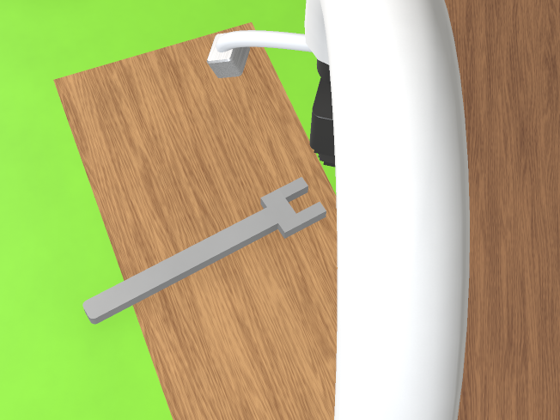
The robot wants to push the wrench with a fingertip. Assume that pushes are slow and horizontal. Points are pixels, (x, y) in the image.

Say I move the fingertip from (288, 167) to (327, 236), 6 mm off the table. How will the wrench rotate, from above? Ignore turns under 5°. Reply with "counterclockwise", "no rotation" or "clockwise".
clockwise
